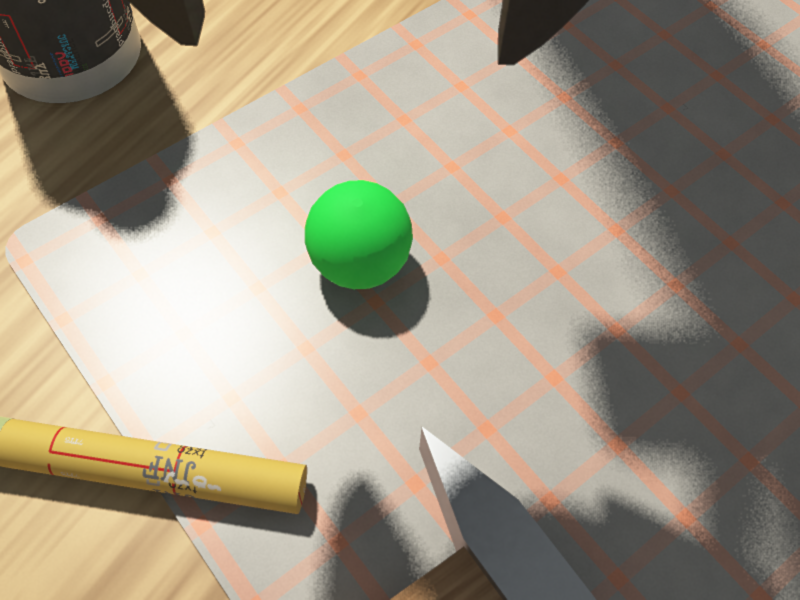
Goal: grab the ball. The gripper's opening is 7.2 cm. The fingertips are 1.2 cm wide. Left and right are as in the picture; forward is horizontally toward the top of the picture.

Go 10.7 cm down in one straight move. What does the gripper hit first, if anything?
Nothing
